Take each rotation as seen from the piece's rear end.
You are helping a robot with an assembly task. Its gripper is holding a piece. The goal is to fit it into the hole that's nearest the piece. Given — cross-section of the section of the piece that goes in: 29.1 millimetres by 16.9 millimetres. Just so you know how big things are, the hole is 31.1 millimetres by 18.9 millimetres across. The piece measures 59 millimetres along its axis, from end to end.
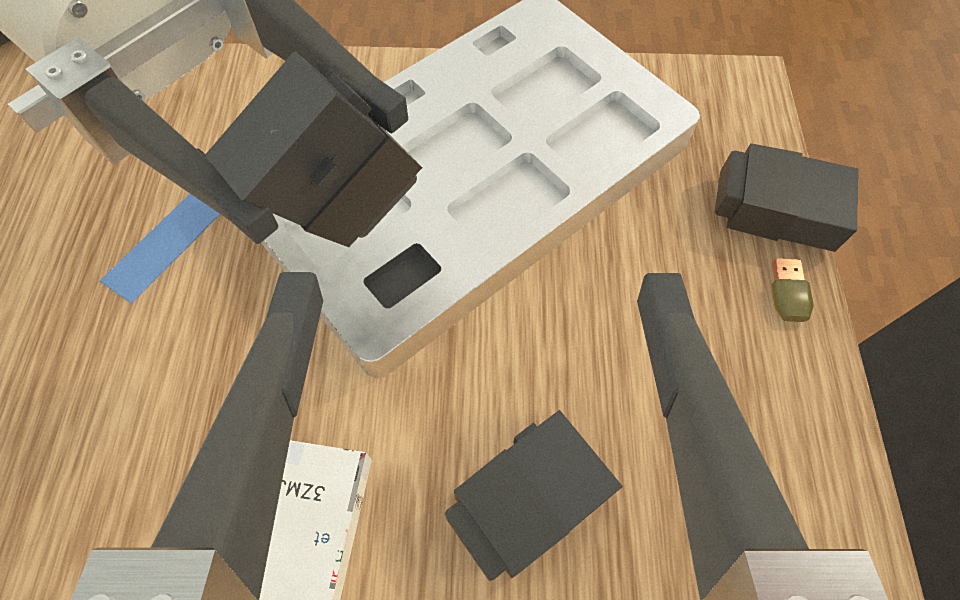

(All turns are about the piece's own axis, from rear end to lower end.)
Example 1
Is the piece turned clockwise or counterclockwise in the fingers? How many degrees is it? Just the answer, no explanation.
Clockwise, 9.6 degrees
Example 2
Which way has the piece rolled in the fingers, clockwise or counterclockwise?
Clockwise
